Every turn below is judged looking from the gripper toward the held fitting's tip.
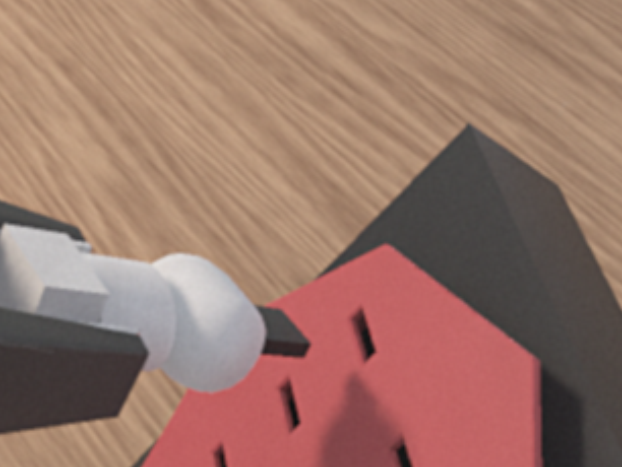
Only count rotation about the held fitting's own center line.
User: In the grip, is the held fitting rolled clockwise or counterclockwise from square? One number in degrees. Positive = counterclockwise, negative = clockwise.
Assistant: 6
